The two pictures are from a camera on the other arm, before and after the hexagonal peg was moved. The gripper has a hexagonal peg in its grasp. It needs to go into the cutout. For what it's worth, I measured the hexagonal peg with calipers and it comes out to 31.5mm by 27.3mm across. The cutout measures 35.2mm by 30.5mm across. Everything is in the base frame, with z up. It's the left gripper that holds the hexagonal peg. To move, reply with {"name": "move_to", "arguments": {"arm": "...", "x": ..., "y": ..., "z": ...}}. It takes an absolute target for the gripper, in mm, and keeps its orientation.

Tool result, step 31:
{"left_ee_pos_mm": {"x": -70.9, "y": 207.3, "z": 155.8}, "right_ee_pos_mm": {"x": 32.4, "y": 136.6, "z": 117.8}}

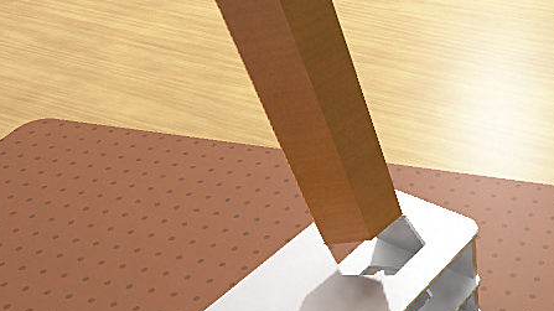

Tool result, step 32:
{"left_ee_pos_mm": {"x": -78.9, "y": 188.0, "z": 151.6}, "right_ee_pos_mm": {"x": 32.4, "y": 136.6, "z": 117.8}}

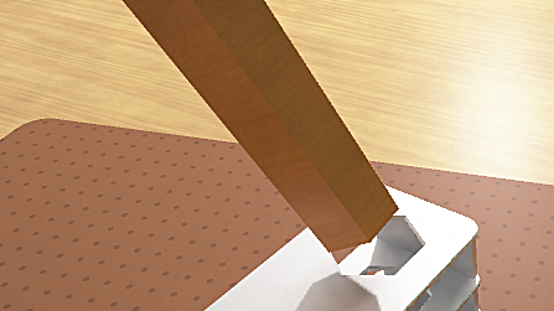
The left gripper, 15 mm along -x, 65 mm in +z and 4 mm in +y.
{"name": "move_to", "arguments": {"arm": "left", "x": -93.9, "y": 192.0, "z": 216.6}}
